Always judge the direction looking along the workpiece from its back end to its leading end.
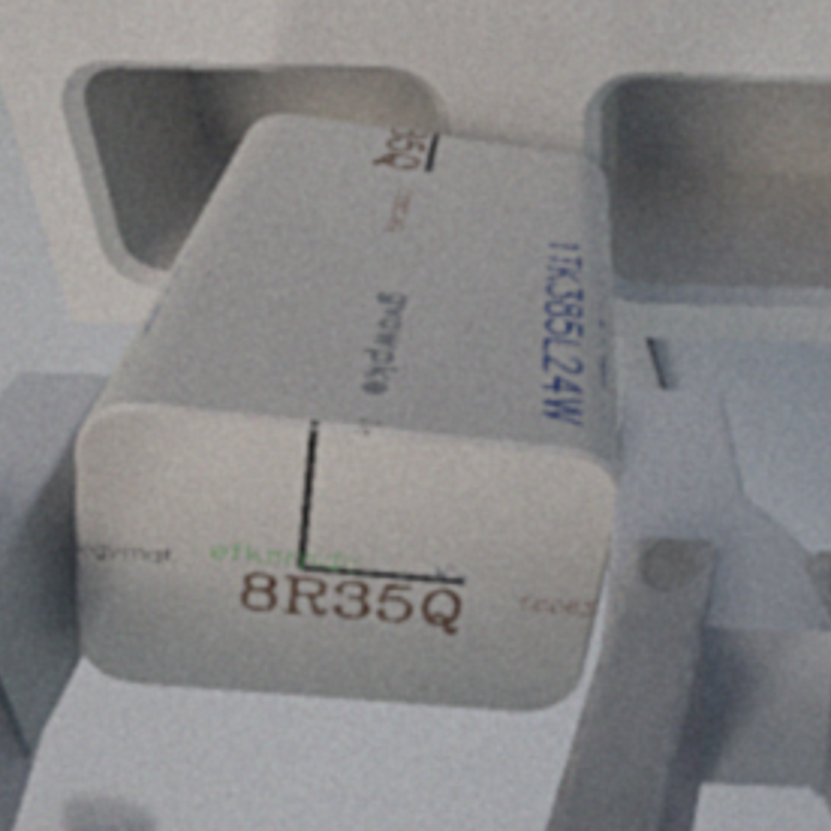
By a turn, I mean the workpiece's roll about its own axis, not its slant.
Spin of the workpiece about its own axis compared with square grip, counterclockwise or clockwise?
Clockwise

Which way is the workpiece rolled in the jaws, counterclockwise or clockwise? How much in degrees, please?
10.3° clockwise
